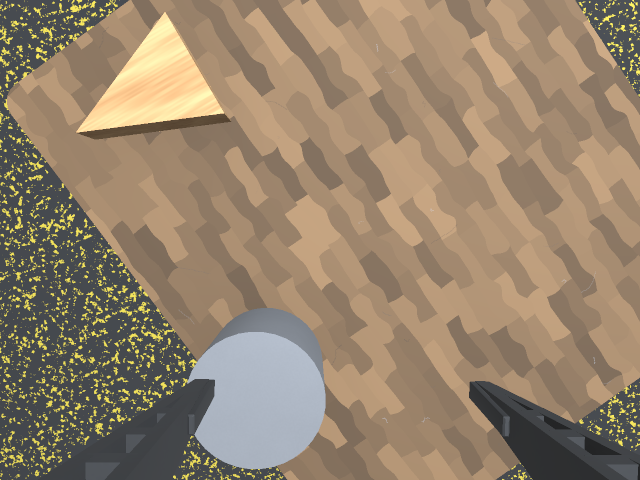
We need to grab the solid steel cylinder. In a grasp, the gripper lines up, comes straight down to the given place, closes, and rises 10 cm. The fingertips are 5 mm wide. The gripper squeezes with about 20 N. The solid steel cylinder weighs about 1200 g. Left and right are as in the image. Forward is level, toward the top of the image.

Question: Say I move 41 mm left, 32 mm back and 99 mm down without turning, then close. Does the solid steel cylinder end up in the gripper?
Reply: No

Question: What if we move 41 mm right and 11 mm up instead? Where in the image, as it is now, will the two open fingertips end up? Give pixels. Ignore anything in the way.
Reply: [365, 402] and [638, 404]

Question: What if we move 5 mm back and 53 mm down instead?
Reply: [242, 349] and [423, 351]

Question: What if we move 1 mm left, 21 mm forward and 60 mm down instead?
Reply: [243, 282] and [418, 284]

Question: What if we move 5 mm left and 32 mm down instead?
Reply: [220, 353] and [424, 355]

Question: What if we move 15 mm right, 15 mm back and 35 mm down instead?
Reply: [278, 392] and [477, 393]

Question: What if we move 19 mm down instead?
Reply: [226, 366] and [449, 367]

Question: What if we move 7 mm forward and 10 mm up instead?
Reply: [207, 374] and [481, 376]
